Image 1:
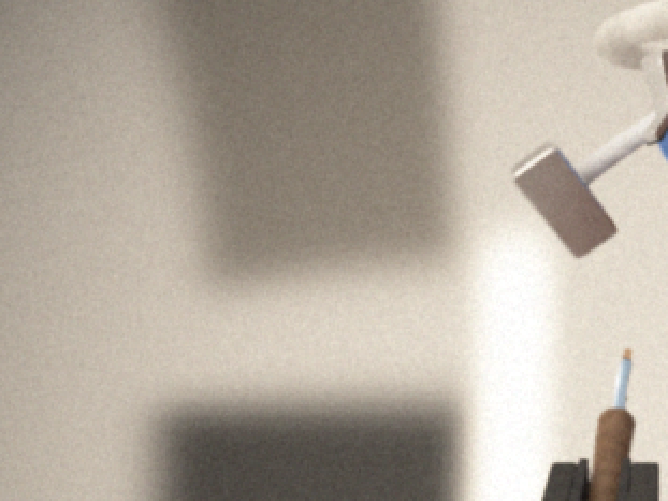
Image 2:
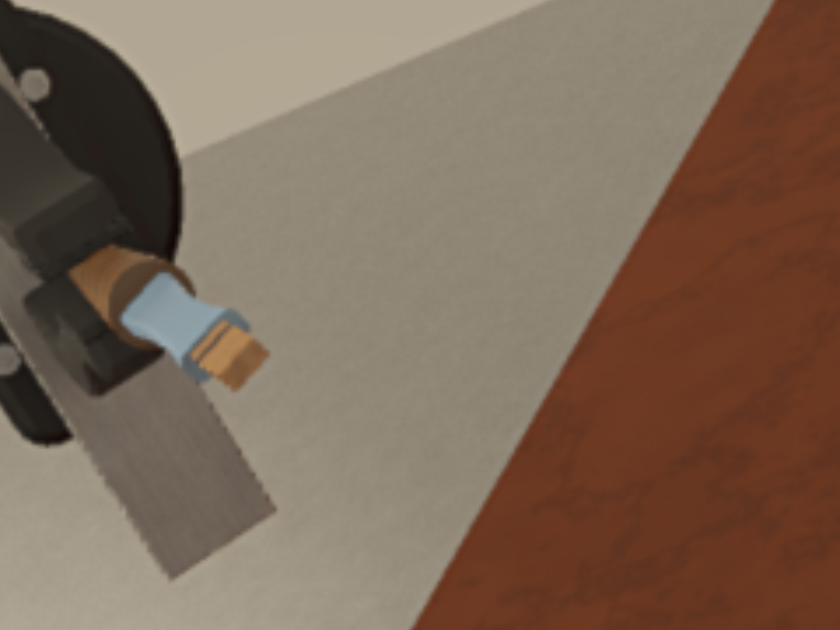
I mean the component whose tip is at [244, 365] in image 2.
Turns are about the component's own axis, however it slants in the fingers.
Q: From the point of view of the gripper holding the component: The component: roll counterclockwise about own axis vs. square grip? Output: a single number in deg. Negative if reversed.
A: -15.9
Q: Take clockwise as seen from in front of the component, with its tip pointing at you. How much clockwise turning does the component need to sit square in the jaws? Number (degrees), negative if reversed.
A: 15.9
